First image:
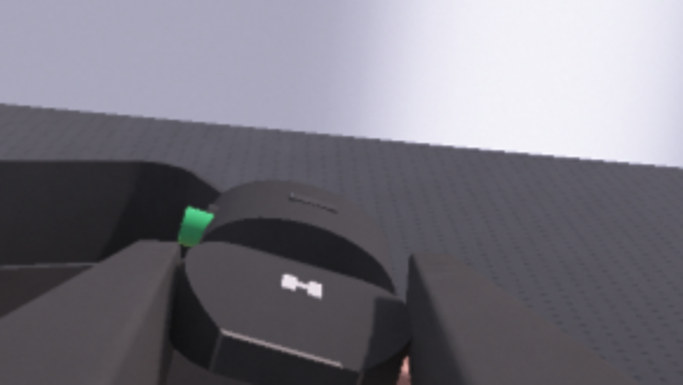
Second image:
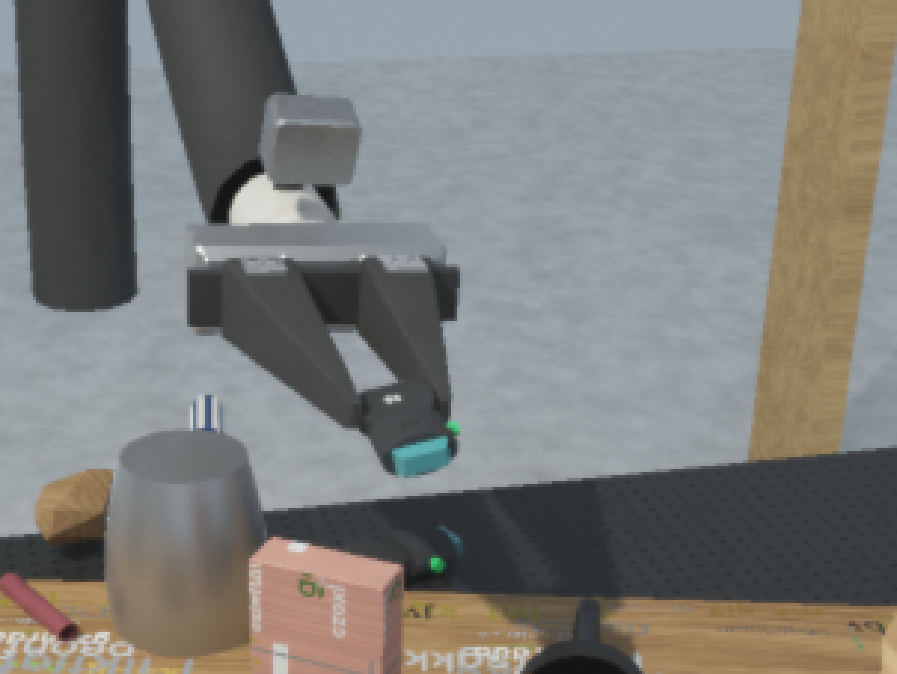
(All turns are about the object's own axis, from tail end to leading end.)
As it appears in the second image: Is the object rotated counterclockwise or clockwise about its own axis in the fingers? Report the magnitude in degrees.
Counterclockwise, 13.9 degrees
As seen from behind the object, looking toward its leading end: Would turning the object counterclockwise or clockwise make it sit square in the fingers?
Counterclockwise
